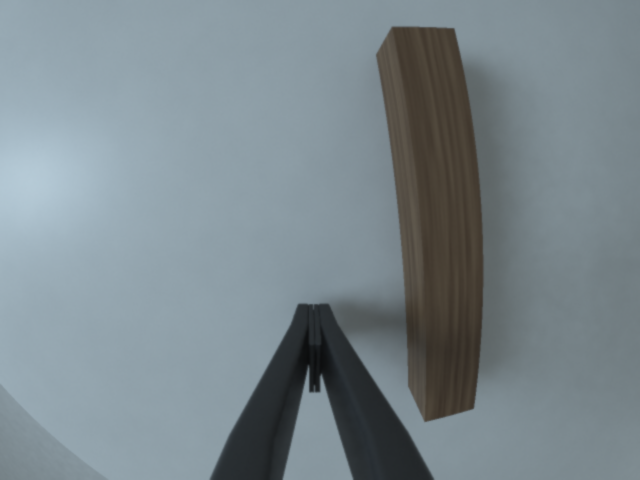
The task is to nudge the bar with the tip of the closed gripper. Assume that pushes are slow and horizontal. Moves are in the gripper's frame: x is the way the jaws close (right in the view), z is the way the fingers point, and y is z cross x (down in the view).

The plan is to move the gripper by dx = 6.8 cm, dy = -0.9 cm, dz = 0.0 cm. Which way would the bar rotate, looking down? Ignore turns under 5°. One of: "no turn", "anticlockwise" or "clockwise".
anticlockwise

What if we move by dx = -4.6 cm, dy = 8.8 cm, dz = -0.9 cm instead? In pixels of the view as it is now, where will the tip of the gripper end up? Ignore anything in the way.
[227, 469]

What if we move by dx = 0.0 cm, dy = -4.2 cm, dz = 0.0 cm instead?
[314, 229]
